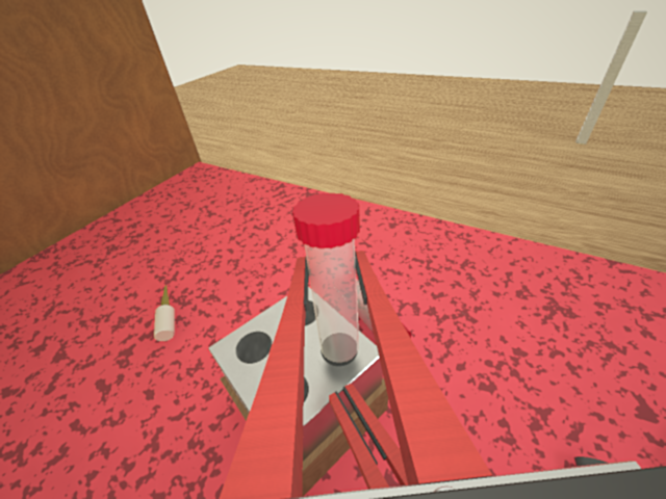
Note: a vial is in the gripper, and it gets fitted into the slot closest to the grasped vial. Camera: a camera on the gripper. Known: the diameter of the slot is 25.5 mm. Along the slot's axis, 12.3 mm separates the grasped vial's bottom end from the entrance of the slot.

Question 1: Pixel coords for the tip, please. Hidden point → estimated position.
(339, 346)
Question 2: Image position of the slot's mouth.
(339, 348)
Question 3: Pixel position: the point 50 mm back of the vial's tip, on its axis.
(334, 288)
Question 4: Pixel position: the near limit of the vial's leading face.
(341, 361)
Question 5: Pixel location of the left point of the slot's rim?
(320, 350)
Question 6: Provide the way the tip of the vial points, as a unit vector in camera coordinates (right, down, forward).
[0.08, 0.81, 0.58]
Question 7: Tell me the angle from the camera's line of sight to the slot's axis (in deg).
31°
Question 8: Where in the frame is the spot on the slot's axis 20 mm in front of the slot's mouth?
(337, 331)
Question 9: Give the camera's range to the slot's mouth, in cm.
22.6 cm
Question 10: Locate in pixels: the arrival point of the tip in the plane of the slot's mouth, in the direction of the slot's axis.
(341, 356)
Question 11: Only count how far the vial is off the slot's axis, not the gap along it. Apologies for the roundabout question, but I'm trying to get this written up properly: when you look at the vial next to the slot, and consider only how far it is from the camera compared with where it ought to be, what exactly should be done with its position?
Move it farther from the camera
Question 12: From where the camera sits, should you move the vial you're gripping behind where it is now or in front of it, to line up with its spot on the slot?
Behind
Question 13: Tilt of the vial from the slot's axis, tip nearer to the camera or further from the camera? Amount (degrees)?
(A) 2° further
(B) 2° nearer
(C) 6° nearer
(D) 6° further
C
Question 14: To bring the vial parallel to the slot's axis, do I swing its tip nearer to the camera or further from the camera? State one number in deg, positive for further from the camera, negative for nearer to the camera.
6
